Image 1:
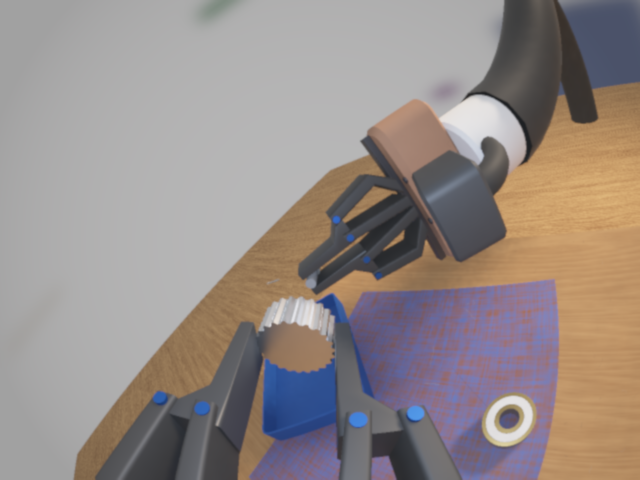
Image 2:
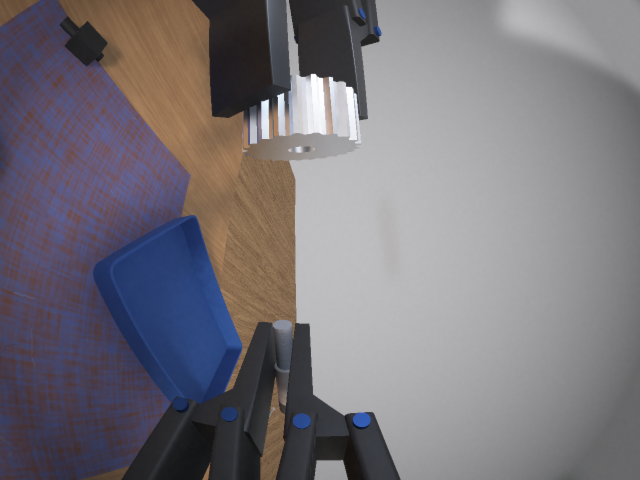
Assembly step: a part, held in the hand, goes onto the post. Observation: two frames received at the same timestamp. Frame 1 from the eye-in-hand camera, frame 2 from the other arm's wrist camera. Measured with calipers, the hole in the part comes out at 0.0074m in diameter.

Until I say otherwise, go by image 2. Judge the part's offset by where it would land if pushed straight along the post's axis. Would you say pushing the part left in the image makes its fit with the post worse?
No
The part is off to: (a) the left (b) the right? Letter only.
b
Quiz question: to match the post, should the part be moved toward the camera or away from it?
Away from it
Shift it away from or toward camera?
Away
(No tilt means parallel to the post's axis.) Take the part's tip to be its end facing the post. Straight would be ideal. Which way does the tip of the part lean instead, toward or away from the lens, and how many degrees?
Toward the lens, 5°
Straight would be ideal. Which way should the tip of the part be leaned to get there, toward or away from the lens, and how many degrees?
Away from the lens, 5°
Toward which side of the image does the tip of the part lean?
Right
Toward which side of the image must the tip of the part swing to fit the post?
Left
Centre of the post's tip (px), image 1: (310, 283)
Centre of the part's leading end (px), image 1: (300, 324)
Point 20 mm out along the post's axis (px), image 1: (307, 299)
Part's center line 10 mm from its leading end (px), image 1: (296, 341)
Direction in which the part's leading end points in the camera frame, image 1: [0.10, -0.42, 0.90]
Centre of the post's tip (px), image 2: (282, 324)
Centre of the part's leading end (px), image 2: (301, 149)
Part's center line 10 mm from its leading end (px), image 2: (300, 116)
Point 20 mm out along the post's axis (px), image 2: (279, 274)
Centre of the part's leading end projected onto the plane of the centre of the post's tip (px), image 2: (304, 339)
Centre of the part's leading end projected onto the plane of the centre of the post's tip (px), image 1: (313, 267)
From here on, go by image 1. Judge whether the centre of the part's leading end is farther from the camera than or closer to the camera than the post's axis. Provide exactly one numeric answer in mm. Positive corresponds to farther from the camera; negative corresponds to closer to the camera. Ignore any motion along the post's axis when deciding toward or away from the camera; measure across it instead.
-12.6
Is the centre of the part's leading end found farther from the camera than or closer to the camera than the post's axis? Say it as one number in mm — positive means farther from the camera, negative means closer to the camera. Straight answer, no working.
-12.6
